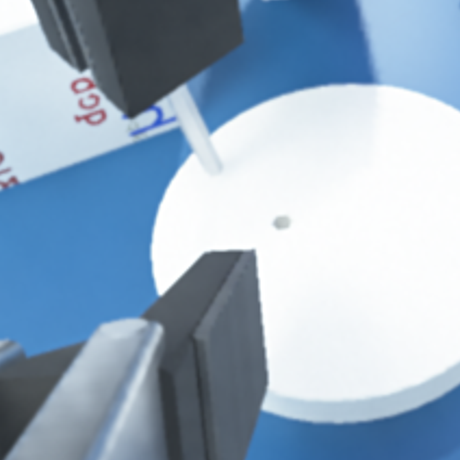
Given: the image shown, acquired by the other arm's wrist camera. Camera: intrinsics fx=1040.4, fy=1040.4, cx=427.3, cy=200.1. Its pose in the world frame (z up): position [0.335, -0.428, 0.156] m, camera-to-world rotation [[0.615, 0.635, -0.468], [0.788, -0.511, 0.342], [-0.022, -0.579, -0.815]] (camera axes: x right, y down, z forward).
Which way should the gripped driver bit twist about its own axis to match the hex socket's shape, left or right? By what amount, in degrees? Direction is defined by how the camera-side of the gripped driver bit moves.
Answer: Can't tell exactly from this view: probably between 16° left and 13° right. A closer look or another angle would help.
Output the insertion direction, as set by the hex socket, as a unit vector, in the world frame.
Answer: [0.00, 0.00, -1.00]
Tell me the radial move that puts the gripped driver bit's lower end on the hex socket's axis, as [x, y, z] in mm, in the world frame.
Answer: [15.9, 3.7, 0.0]
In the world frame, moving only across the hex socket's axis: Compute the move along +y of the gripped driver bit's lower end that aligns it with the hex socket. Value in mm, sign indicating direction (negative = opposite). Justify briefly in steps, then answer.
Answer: Move right ≈ 8.8 mm, along [0.34, 0.94, 0.00]
Move farther from the camera ≈ -13.7 mm, along [-0.94, 0.34, 0.00]
y: 8.8 × 0.94 + -13.7 × 0.34 = 3.6 mm
So: 3.6
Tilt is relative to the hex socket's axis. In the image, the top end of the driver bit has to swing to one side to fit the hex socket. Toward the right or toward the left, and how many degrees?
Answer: Toward the right, 5°
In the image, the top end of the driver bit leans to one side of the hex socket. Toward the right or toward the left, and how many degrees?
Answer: Toward the left, 5°
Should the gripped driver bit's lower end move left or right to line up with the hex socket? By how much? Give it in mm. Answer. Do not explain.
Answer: Right, 8.8 mm
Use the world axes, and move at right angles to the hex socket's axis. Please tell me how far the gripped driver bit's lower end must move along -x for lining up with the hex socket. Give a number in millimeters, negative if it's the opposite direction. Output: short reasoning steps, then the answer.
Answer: Move right ≈ 8.8 mm, along [0.34, 0.94, 0.00]
Move farther from the camera ≈ -13.7 mm, along [-0.94, 0.34, 0.00]
x: 8.8 × 0.34 + -13.7 × -0.94 = 15.9 mm
So: -15.9
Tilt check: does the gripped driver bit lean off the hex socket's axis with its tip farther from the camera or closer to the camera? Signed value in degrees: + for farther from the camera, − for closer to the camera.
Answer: 7
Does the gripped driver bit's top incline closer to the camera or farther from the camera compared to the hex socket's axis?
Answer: Closer
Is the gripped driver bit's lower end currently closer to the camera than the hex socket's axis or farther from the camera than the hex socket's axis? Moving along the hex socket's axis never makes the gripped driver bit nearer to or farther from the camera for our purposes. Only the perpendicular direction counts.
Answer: Farther
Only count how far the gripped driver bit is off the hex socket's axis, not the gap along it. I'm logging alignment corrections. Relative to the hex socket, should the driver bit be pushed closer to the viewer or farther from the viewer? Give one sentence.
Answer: It should be pushed closer to the viewer.
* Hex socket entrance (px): (282, 221)
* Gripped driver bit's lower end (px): (214, 169)
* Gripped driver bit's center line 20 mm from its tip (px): (183, 108)
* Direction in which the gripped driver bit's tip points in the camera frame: [0.06, 0.46, 0.88]
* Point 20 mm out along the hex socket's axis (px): (264, 149)
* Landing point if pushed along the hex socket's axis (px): (215, 174)
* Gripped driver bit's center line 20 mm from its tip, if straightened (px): (190, 94)
